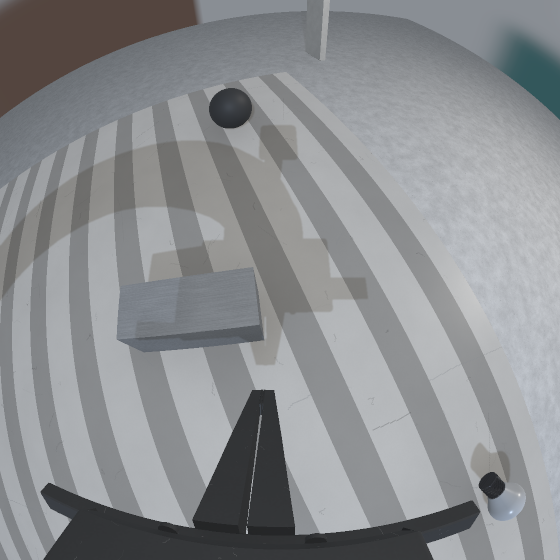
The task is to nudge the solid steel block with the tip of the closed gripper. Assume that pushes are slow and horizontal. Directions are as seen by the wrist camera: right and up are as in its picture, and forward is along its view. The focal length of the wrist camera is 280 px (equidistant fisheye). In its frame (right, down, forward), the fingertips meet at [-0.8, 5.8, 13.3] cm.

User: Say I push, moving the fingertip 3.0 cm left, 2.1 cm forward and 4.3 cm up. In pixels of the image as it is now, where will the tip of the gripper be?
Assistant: [211, 306]

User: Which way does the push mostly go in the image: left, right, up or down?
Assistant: up

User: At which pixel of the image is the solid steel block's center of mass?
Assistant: [191, 314]

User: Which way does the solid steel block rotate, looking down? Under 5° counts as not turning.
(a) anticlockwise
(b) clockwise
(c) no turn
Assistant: a
